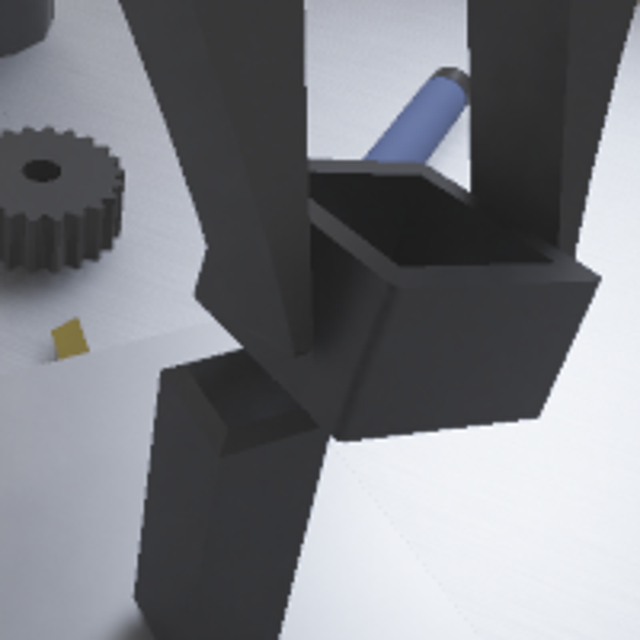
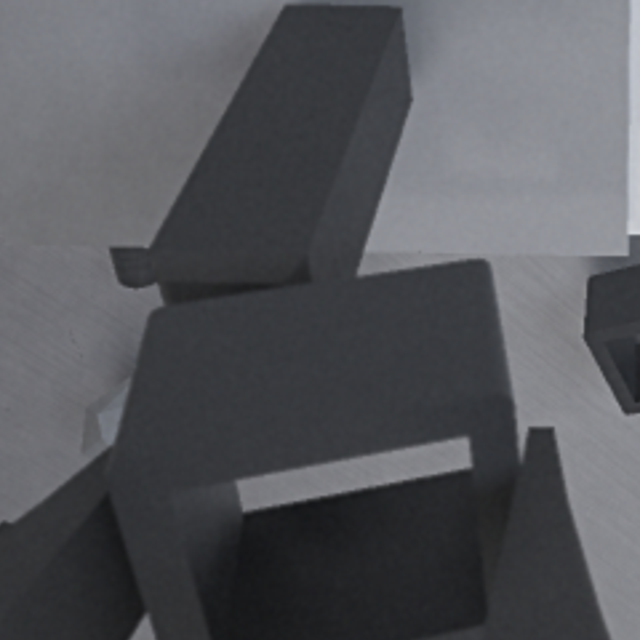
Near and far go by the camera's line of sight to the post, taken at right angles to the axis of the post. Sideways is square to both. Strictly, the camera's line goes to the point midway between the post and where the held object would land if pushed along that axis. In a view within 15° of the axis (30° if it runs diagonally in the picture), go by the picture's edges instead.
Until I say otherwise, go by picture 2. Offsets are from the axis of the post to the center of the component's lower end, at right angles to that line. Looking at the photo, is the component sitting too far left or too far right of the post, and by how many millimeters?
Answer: Too far right, 12.5 mm
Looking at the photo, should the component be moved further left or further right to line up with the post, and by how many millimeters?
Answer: Further left, 12.5 mm
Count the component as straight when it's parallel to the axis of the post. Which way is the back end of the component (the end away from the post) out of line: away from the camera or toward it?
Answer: Toward it
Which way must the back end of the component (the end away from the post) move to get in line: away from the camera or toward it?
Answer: Away from the camera
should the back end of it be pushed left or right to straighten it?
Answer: left
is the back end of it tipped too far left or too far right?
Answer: right
